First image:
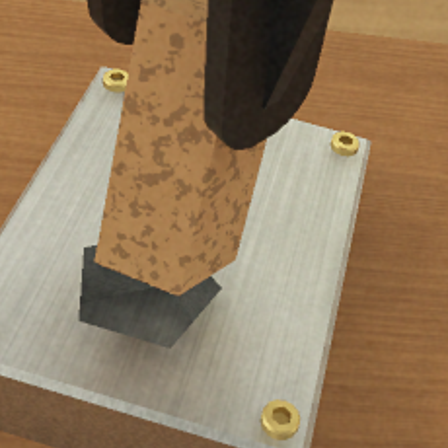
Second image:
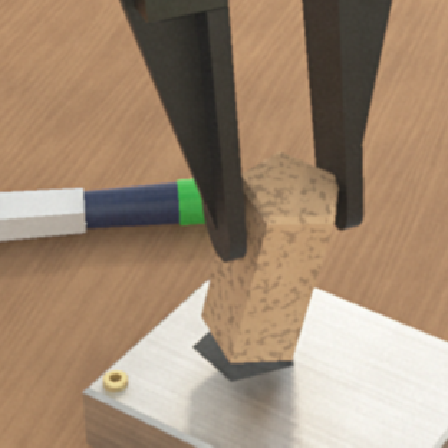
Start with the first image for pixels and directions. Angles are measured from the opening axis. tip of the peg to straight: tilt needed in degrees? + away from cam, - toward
+13°
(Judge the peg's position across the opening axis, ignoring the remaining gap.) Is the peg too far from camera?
Yes
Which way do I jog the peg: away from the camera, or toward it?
toward
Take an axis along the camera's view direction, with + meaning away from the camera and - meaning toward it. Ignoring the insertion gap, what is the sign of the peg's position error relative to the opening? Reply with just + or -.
+
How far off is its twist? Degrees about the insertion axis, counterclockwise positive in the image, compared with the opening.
-8
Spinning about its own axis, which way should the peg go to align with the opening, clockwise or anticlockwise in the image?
It should go anticlockwise.
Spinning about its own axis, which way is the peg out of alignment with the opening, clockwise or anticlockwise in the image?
It's out clockwise.
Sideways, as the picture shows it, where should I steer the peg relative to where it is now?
Further left
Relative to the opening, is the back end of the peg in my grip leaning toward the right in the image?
Yes
